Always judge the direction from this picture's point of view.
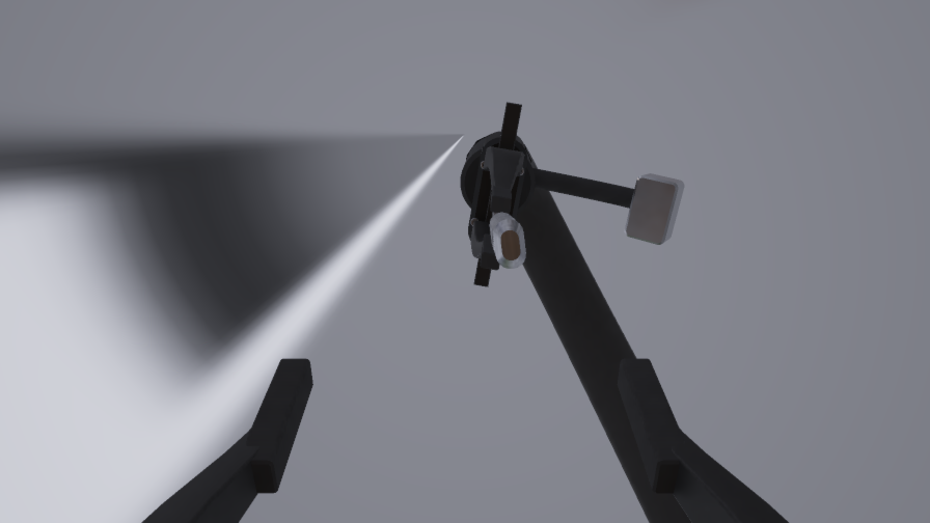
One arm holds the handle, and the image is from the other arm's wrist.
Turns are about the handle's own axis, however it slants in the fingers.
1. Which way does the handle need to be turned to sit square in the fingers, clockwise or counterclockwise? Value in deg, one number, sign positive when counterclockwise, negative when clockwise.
-17
